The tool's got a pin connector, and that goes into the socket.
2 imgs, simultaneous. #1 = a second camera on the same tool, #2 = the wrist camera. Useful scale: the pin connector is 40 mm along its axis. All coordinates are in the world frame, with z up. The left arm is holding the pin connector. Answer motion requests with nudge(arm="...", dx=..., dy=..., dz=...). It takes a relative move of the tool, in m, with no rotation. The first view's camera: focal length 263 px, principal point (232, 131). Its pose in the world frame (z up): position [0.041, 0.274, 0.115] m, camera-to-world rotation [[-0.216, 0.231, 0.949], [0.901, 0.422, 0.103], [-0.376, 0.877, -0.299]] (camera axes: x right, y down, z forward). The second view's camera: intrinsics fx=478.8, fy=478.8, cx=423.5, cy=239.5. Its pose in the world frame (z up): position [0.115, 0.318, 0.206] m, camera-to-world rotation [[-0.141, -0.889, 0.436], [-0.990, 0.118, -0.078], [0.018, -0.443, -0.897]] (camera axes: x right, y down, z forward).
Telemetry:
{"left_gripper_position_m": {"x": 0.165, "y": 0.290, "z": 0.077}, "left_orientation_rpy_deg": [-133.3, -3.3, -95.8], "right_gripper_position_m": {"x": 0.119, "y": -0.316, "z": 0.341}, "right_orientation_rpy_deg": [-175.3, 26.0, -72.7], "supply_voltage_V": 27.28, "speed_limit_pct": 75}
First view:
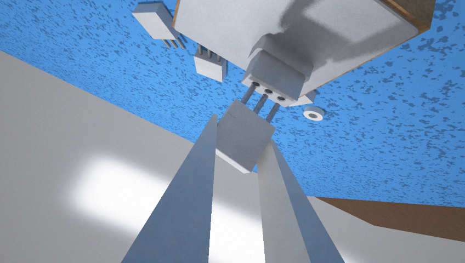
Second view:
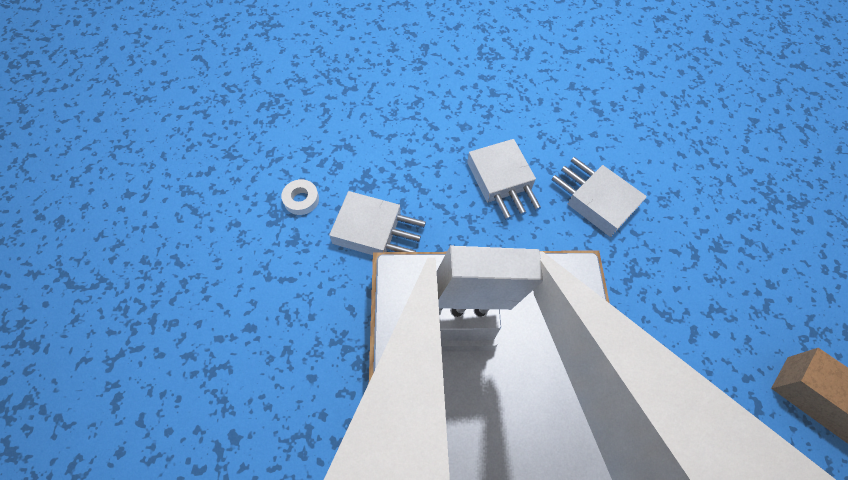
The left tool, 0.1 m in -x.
nudge(arm="left", dx=-0.100, dy=0.000, dz=0.000)
